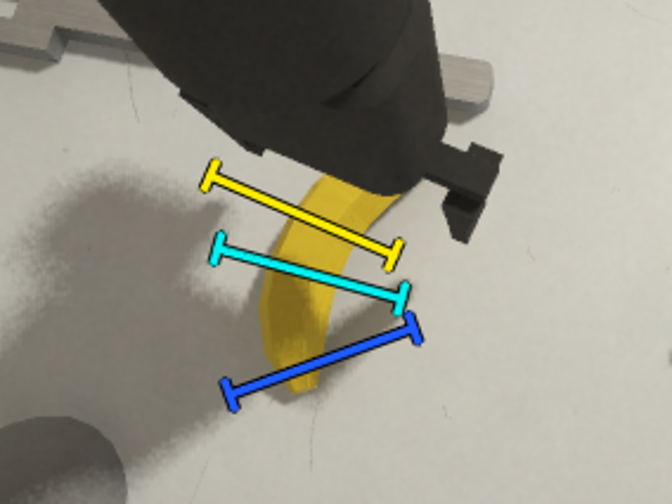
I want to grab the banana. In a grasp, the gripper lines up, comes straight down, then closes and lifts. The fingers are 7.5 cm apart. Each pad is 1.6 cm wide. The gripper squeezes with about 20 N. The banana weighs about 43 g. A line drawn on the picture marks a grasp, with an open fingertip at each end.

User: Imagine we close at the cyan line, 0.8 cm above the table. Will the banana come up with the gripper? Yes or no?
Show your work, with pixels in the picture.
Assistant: Open fingertips: (217, 248) and (401, 298)
Way in: clear.
The fingers overlap it by 1.6 cm from their tips.
Width at the pads: 2.8 cm
Once gripped, the pads press on it head-on.
Weight: about 43 g
Center of mass: (330, 242), 1.5 cm horizontally from the middle of where it's gripped
The pads can hold that.
Answer: Yes
